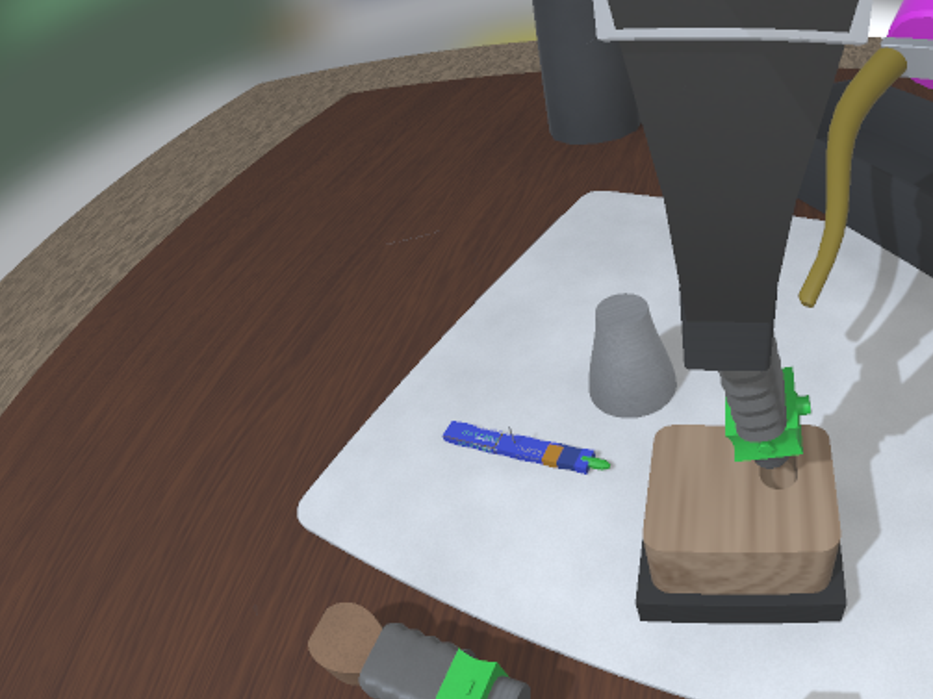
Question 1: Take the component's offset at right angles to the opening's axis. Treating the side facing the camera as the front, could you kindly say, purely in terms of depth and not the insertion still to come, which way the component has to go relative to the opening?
Toward the back
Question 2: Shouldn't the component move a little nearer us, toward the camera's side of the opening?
No
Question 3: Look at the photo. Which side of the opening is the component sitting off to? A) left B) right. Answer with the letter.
A
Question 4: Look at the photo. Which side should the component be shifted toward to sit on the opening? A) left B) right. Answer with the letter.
B
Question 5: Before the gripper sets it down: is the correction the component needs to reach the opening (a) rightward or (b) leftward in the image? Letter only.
a
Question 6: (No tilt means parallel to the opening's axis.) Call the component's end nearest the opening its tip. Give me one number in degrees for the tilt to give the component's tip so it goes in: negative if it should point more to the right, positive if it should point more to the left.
+10°
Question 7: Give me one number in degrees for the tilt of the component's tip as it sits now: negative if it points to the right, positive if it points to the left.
-10°
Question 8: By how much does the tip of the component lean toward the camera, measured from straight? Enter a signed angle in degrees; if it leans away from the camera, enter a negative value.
-8°
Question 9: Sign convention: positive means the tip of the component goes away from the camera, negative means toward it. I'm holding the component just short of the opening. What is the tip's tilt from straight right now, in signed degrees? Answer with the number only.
8
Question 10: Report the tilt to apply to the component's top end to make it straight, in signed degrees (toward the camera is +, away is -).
-8°
